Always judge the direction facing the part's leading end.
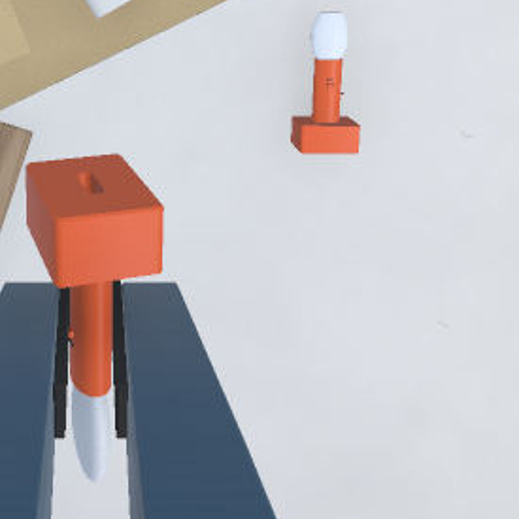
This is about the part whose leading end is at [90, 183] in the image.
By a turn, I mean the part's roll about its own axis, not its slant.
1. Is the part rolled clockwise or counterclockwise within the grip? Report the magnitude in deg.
15° counterclockwise
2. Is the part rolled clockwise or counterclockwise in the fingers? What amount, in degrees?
15° counterclockwise
